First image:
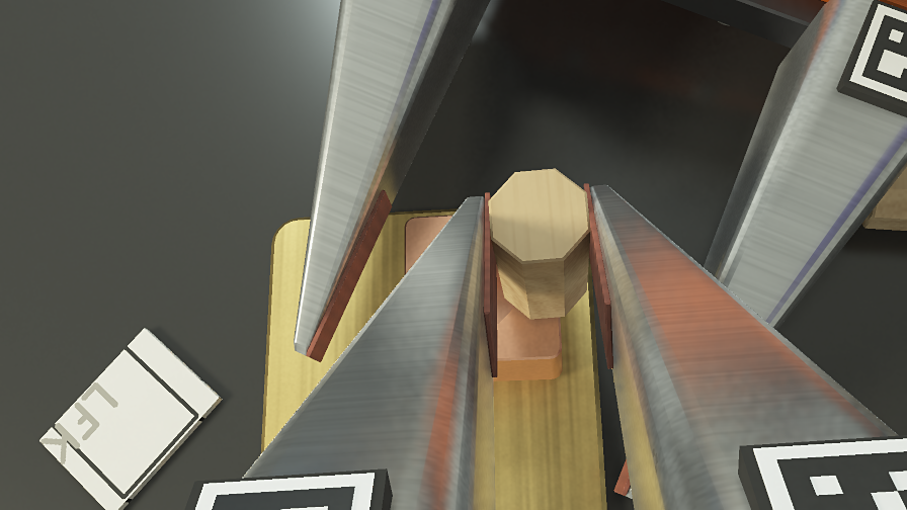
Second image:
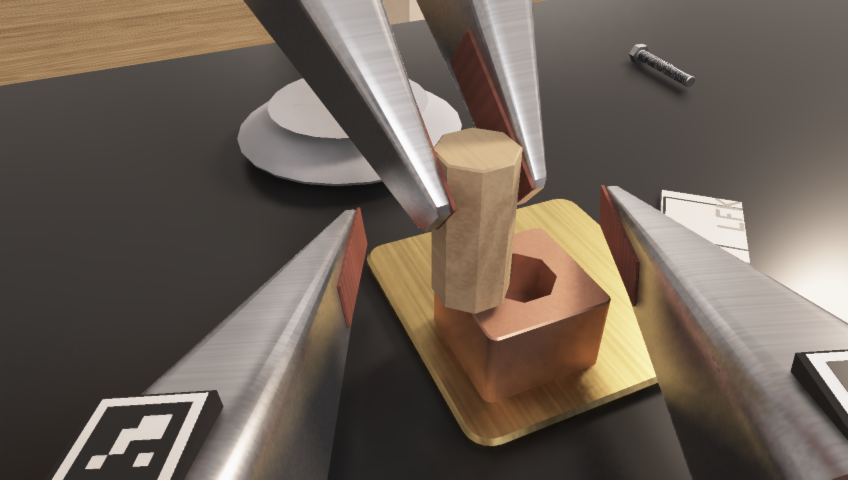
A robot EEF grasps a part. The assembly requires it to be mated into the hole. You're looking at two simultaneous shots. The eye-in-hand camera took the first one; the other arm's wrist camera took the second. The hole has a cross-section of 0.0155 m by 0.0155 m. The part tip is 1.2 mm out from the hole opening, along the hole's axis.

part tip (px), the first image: (544, 279)
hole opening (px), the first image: (480, 284)
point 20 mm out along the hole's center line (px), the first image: (470, 250)
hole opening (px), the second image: (519, 276)
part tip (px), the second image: (470, 287)
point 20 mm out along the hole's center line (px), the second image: (527, 201)
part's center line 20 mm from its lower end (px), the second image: (474, 210)
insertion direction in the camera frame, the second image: [0.01, 0.80, 0.60]
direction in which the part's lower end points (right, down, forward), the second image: [0.01, 0.80, 0.60]
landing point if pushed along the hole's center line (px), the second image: (470, 292)
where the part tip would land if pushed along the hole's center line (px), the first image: (544, 281)
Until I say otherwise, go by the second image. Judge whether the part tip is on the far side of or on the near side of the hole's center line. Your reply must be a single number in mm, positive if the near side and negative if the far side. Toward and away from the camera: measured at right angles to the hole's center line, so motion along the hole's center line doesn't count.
6
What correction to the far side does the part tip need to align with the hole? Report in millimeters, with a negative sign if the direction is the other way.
6
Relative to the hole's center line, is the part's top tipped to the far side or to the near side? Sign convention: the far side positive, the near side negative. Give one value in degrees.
0
